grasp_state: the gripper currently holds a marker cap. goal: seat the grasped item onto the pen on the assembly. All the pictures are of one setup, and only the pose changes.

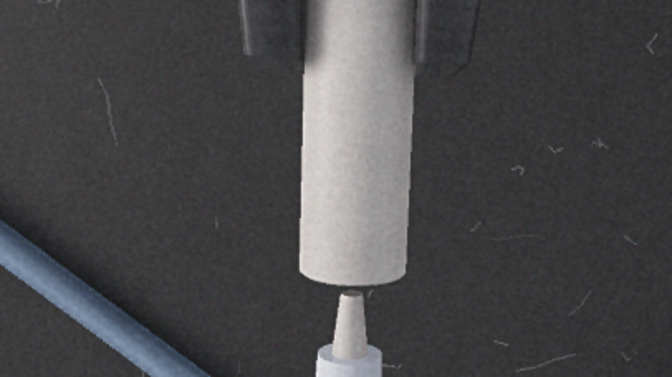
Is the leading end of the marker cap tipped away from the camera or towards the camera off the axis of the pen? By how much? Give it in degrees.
0°
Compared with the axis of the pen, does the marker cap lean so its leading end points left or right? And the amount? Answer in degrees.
0°
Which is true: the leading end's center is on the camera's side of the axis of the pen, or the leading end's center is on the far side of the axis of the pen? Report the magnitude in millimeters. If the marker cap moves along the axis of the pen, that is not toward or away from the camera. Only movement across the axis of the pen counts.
0.0 mm

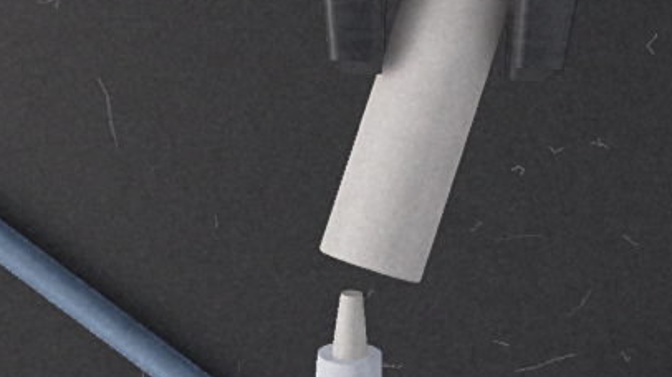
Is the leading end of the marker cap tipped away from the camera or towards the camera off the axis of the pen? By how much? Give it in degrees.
12° towards
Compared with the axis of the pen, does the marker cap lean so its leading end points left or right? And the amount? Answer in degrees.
16° left
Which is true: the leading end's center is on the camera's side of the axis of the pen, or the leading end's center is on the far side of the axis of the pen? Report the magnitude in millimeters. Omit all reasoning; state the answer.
0.3 mm to the far side

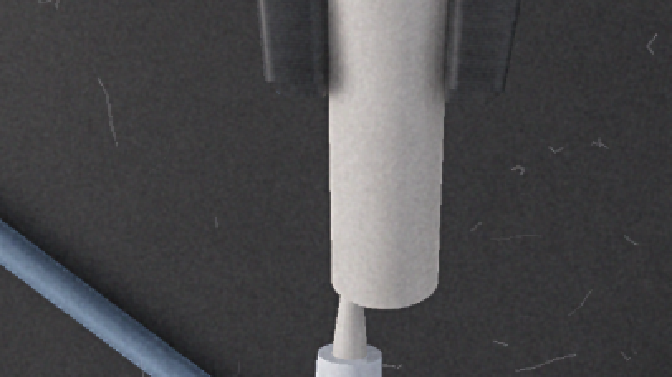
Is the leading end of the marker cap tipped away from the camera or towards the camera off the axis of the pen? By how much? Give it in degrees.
15° away
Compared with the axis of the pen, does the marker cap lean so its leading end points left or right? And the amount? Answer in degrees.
2° right
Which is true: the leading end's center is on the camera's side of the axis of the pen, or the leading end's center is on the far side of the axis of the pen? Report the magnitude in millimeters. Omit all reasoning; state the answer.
0.1 mm to the camera's side
